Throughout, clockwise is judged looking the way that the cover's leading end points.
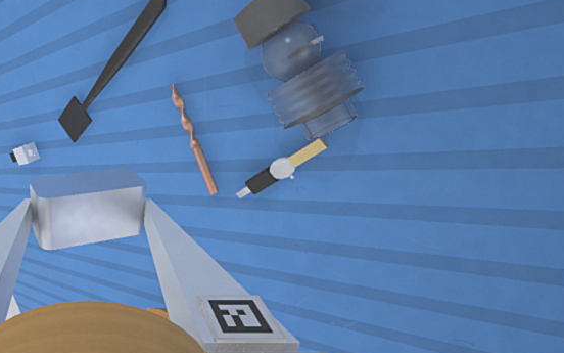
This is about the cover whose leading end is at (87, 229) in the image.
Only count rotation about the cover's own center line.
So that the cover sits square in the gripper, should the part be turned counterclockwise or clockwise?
clockwise
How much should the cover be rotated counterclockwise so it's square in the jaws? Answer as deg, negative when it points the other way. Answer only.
-19
